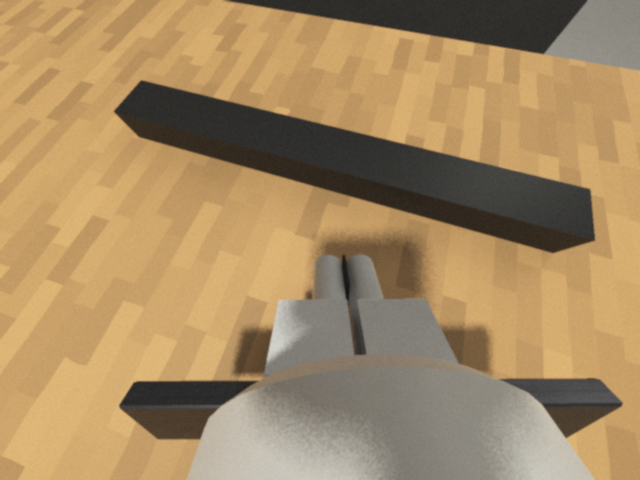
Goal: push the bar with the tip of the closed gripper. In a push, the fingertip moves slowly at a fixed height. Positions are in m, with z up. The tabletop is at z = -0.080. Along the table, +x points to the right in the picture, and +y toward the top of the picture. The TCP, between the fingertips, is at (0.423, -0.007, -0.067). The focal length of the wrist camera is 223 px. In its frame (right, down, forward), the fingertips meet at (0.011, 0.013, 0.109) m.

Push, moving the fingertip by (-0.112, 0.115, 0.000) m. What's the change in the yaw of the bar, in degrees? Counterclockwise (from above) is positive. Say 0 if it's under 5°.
-10
